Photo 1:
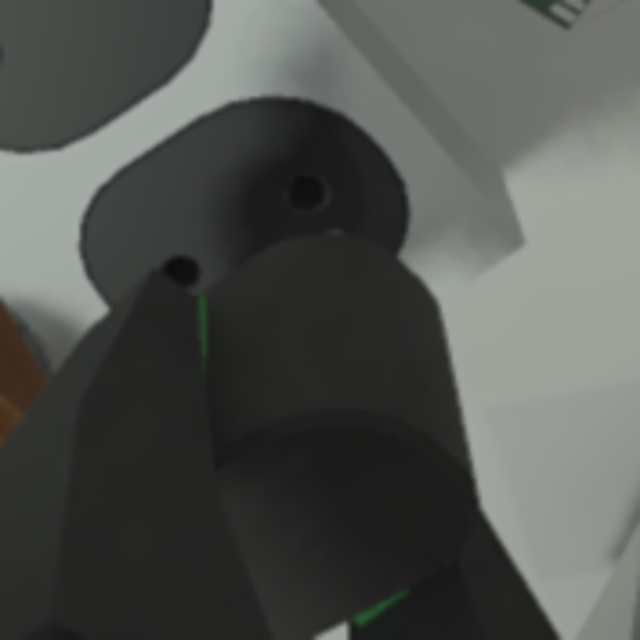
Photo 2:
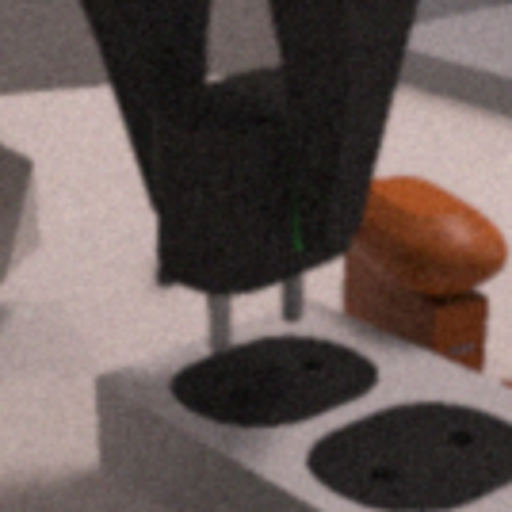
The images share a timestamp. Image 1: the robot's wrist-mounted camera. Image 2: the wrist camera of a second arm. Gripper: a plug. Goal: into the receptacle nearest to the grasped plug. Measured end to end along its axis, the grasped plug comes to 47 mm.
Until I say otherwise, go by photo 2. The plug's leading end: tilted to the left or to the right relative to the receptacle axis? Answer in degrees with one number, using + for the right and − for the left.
1
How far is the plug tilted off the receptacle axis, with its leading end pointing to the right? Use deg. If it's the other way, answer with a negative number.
1
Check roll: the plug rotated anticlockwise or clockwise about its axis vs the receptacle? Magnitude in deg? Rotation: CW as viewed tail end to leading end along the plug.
3° anticlockwise
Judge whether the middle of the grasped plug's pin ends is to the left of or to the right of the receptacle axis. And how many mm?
3.5 mm left
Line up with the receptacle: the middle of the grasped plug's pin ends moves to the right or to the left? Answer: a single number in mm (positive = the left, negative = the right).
-3.5
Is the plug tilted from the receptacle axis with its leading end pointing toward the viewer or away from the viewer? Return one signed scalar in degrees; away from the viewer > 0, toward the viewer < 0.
0
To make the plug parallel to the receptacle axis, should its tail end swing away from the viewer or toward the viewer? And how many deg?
0°
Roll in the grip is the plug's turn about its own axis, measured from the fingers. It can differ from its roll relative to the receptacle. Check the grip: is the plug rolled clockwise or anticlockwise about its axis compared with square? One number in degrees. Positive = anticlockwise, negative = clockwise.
-8
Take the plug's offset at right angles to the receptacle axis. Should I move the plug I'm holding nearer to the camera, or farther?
I should move it nearer.
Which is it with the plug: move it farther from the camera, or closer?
Move it closer to the camera, 2.5 mm.
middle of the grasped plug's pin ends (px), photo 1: [269, 288]
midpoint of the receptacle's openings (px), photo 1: [243, 235]
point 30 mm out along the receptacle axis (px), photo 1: [233, 377]
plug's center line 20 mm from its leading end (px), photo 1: [268, 388]
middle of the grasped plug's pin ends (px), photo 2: [256, 334]
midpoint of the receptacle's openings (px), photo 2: [274, 378]
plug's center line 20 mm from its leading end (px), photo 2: [255, 235]
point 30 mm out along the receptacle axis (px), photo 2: [276, 231]
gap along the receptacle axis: 8.2 mm
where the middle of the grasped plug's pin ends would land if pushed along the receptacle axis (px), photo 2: [256, 373]
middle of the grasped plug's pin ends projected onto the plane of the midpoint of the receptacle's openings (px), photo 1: [270, 253]
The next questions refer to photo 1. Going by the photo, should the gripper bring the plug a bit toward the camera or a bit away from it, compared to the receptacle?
A bit toward the camera, 2.6 mm.
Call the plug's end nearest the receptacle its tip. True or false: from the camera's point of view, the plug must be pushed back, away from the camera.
False
